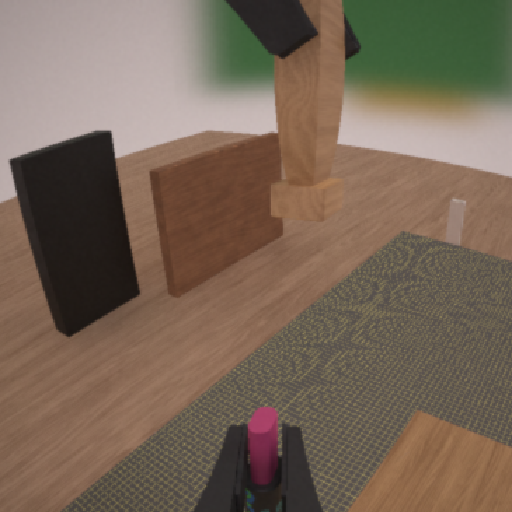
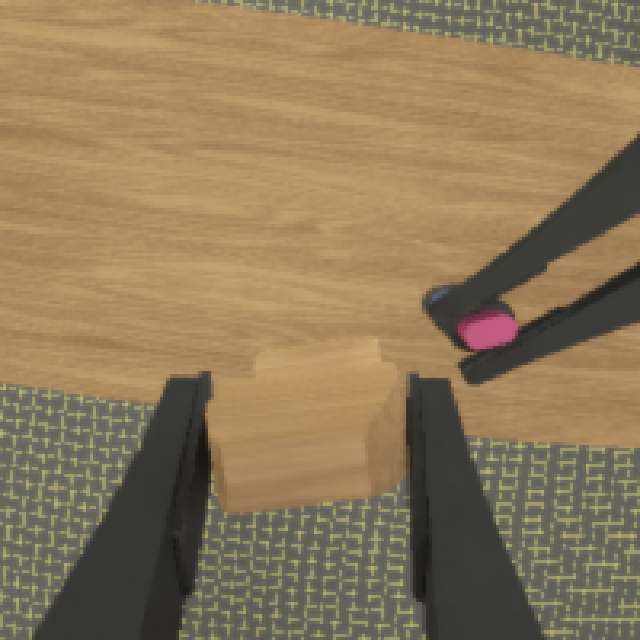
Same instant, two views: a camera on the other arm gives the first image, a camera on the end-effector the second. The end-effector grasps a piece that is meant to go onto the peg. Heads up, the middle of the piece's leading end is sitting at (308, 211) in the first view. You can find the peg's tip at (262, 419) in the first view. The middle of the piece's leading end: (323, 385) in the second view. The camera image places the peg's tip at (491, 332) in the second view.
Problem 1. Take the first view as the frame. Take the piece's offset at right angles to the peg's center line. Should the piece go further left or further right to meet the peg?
left

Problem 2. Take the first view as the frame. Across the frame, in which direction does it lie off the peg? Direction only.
right
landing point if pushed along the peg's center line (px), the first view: (304, 357)

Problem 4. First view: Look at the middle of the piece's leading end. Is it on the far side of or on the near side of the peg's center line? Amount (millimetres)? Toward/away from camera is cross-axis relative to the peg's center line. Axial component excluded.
far side, 32 mm

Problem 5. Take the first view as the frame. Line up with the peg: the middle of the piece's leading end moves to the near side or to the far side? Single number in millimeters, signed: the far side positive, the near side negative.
-32

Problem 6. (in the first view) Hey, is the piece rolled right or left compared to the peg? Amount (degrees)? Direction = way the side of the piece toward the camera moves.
left, 6°
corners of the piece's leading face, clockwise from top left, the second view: (258, 350), (376, 334), (388, 420), (270, 435)
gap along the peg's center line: 46 mm

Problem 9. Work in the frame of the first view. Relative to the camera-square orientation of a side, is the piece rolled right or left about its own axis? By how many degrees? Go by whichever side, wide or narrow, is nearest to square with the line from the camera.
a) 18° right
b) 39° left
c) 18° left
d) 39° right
c
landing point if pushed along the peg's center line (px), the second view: (331, 356)
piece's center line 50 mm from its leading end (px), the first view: (312, 31)
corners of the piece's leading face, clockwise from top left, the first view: (269, 216), (295, 203), (343, 207), (323, 222)

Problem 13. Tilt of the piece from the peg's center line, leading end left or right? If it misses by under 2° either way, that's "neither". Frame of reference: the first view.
neither
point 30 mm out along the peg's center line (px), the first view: (260, 313)

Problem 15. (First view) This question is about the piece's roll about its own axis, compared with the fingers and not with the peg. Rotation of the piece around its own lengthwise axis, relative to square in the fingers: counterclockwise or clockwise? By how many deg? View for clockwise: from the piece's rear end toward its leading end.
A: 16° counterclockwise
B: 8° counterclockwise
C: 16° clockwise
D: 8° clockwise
B
